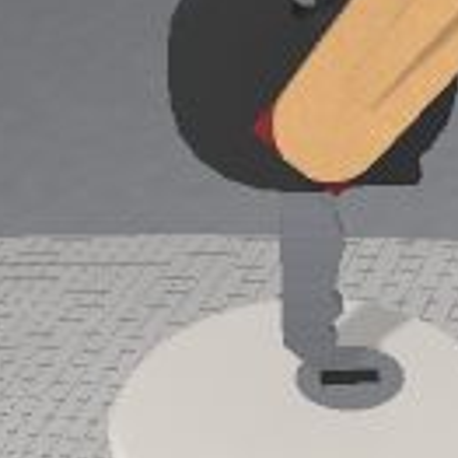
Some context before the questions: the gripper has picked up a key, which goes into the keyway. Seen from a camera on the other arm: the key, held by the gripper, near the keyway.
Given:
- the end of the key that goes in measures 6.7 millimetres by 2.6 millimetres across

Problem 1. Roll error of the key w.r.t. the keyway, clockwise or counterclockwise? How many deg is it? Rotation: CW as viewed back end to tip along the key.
0°

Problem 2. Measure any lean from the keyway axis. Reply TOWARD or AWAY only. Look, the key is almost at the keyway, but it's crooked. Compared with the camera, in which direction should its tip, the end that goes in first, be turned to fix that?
TOWARD

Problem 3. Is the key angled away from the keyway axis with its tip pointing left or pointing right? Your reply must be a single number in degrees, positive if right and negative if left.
-2

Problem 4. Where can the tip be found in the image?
(312, 354)

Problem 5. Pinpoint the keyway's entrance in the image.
(349, 377)

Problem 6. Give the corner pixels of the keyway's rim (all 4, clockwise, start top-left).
(319, 371), (378, 368), (380, 382), (321, 386)

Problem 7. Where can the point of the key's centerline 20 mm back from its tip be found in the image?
(313, 218)

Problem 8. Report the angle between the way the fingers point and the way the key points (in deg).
49

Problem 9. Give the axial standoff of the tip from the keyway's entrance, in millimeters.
3.8

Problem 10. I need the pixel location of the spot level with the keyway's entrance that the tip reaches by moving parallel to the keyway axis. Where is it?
(313, 381)

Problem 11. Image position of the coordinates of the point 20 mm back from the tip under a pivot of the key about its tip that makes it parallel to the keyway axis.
(306, 198)

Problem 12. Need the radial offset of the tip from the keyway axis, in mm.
4.2
